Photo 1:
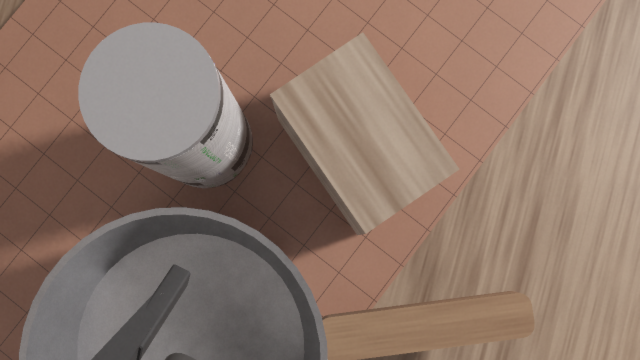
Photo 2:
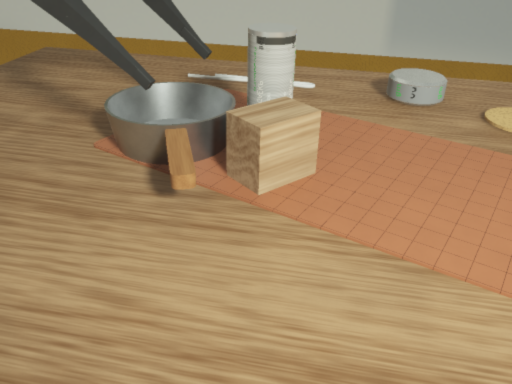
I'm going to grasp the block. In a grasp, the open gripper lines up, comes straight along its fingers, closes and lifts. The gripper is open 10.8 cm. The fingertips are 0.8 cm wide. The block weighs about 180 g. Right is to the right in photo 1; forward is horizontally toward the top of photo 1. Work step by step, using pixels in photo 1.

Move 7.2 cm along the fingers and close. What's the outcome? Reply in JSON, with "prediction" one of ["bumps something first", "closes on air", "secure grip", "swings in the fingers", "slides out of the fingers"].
Open fingertips: (259, 170) and (462, 268)
Their height above the table: 5.9 cm
Way in: clear.
The fingers overlap it by 1.0 cm from their tips.
They meet a corner or a slope.
That's too steep for friction to hold.
Answer: {"prediction": "slides out of the fingers"}
